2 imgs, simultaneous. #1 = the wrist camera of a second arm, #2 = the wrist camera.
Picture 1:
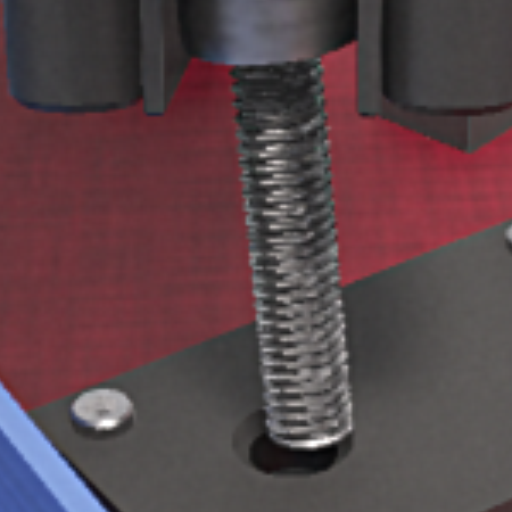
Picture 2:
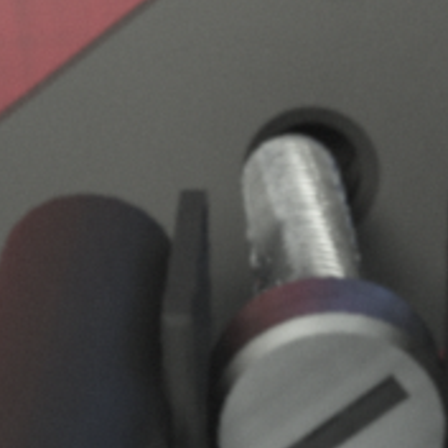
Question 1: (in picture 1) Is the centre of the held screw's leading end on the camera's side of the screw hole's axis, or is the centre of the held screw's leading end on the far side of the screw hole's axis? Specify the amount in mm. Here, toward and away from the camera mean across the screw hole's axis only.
0 mm
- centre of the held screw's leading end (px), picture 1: (310, 430)
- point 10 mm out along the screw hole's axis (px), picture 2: (310, 200)
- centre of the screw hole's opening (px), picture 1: (292, 439)
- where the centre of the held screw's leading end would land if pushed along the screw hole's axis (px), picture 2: (291, 178)
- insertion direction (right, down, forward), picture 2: [0.00, -0.23, 0.97]
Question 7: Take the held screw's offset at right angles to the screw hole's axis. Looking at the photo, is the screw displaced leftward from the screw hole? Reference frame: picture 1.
No
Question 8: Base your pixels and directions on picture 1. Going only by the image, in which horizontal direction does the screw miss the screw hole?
Rightward
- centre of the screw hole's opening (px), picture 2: (311, 175)
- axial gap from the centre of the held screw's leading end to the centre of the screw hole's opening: 1 mm
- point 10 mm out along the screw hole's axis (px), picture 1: (290, 347)
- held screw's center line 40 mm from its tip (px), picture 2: (329, 416)
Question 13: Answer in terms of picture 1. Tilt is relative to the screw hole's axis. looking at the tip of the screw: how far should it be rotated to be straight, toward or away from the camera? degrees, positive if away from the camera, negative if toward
+10°
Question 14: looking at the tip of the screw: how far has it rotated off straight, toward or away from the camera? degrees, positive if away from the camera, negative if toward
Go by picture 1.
-10°
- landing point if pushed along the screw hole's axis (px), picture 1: (310, 438)
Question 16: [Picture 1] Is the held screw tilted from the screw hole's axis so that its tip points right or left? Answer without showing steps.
right
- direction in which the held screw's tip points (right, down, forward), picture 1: [0.09, 0.83, 0.55]
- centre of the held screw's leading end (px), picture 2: (291, 180)
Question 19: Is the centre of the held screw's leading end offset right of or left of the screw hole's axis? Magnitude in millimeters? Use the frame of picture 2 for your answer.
left, 2 mm
